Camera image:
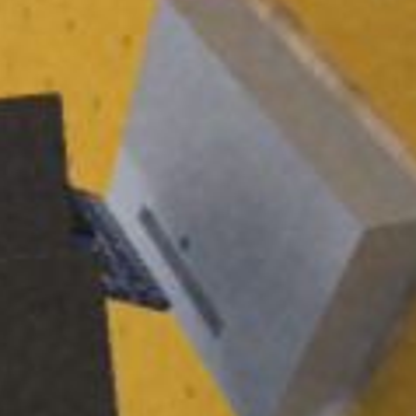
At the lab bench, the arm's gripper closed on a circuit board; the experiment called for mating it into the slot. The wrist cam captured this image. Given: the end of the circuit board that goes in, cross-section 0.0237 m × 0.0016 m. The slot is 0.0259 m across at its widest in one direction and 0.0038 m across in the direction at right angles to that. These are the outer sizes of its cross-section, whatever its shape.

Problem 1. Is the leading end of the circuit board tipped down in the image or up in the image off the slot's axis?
Down

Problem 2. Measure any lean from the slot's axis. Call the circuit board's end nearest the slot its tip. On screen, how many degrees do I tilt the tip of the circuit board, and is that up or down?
18°, up

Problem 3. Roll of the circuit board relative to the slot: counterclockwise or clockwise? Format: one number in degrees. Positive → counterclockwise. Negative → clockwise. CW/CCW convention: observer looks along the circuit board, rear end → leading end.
0

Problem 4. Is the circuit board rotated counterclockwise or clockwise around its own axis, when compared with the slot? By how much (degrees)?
0 deg

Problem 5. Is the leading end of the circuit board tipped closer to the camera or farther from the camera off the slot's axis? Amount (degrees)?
25 deg farther

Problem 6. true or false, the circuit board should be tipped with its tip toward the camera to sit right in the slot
true
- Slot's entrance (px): x=177, y=266
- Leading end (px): x=132, y=251
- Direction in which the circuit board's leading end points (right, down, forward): [0.75, 0.23, 0.61]
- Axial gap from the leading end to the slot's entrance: 5.9 mm
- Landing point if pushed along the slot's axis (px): x=167, y=245
